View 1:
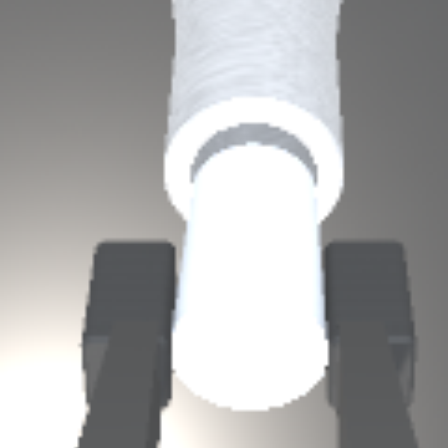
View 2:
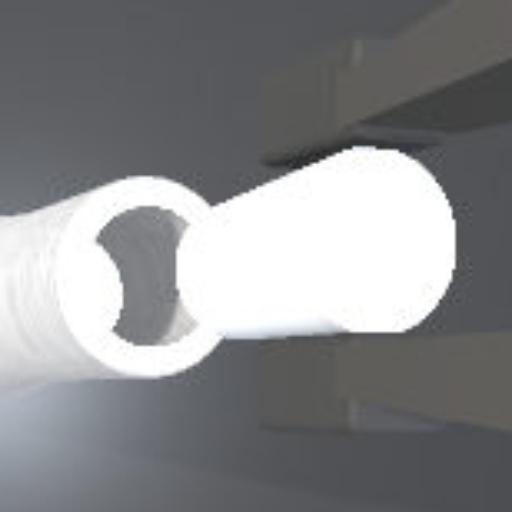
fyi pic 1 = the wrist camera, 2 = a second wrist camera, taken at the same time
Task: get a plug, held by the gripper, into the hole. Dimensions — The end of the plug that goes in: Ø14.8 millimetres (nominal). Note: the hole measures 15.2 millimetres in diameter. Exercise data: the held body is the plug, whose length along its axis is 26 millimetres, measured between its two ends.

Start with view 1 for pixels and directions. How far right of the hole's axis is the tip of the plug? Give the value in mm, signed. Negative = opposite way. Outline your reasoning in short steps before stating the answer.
Tip at [254, 194], hole at [254, 175]
Gap along the axis ≈ 10.6 mm
Pushed straight in, it lands at [254, 141]
Its miss has a component of 0.4 px right
Scale that way ≈ 8.47 px/mm
Offset = 0.4 / 8.47 = 0.0 mm
So: 0.0
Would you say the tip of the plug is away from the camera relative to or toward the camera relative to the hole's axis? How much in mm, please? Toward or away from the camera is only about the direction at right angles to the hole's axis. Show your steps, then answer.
View 1: tip at [254, 194], hole at [254, 175]
View 2: tip at [238, 271], hole at [151, 276]
Let g be the gap along the axis, d the offset away from view 1's camera, and s the offset to the right in view 1
s ≈ 0.0 mm
In view 1 it looks 2.1 mm out along the axis: 0.57 g + 0.82 d = 2.1
In view 2 it looks 8.7 mm out along the axis: 0.42 g - 0.88 d - 0.2 s = 8.7
Solving: g = 10.6 mm, d = -4.8 mm
So: Toward, 4.8 mm
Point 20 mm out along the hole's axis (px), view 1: [252, 281]
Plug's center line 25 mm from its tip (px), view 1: [248, 348]
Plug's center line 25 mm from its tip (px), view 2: [371, 241]
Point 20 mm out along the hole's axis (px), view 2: [240, 259]
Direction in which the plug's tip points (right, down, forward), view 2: [-0.32, 0.00, 0.95]
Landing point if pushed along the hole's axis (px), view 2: [192, 279]
